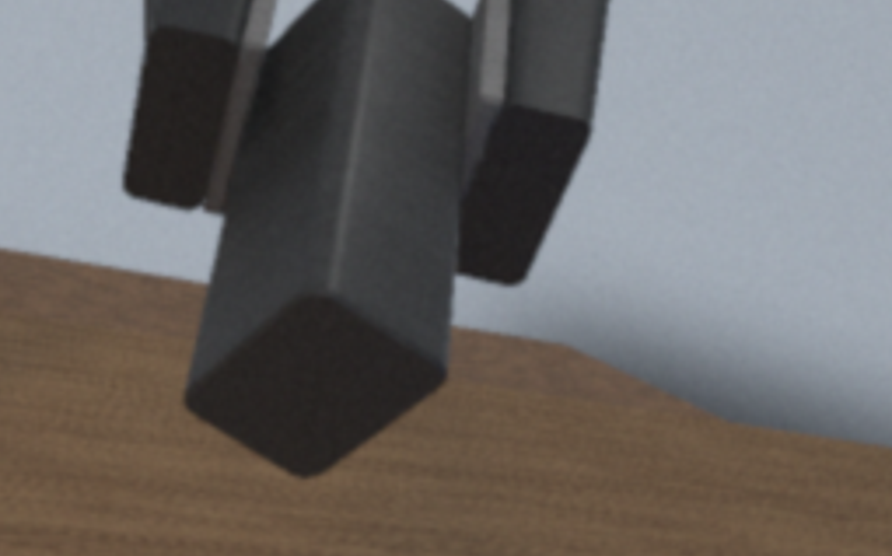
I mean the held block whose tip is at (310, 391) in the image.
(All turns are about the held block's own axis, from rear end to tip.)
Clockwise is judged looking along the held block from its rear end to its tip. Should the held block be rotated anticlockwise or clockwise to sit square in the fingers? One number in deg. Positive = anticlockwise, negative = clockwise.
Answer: -25.4
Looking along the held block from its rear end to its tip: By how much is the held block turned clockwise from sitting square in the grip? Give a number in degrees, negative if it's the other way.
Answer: -25.4
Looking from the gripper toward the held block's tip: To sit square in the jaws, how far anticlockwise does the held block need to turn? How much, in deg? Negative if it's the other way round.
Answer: -25.4
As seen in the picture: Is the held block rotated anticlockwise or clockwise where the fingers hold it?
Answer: clockwise
